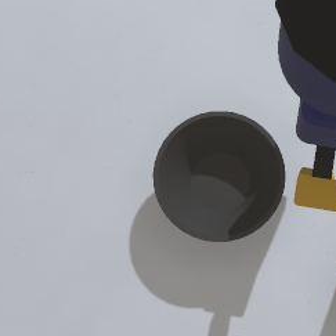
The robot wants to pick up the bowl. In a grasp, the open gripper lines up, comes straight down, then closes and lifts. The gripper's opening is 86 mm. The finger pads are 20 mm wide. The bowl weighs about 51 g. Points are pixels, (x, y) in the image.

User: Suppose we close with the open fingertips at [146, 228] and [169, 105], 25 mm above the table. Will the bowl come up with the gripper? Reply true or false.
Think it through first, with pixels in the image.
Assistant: Way in: clear.
The fingers overlap it by 9 mm from their tips.
They meet a corner or a slope.
That's too steep for friction to hold.
Answer: false
